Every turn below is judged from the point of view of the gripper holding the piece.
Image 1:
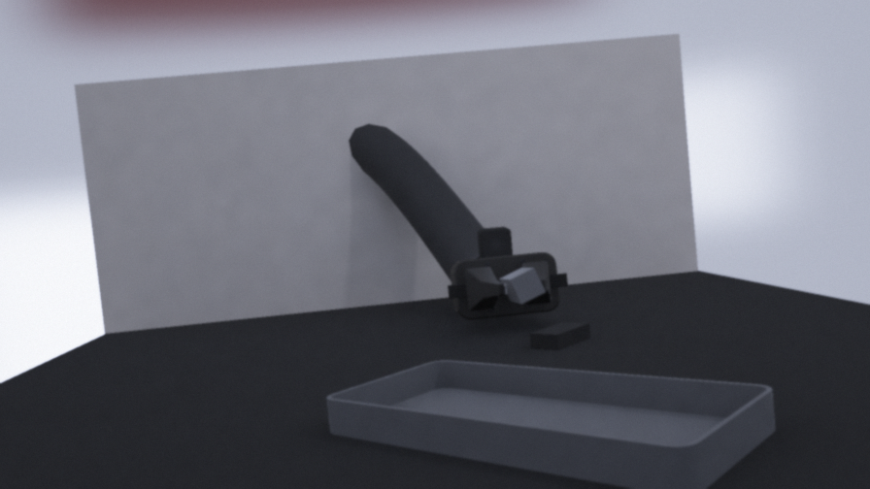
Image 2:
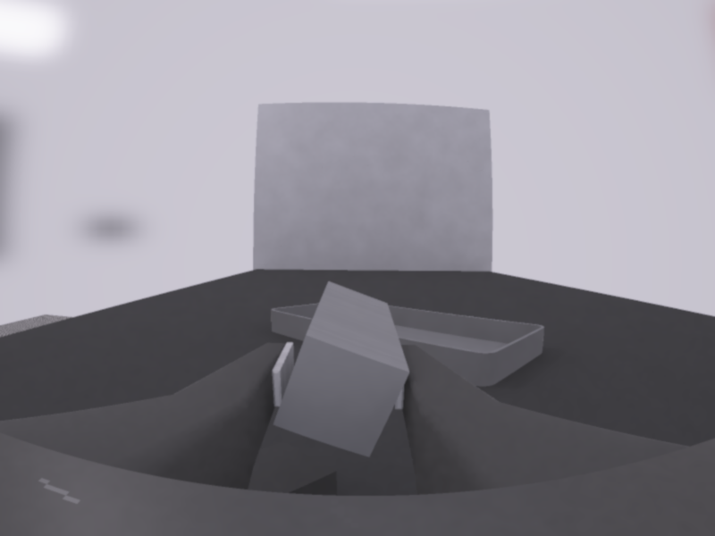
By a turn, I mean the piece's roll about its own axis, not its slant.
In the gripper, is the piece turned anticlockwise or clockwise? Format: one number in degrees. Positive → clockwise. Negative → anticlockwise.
20
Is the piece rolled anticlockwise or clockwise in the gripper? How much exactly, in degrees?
Clockwise, 20 deg
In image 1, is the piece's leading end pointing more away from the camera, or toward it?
Toward
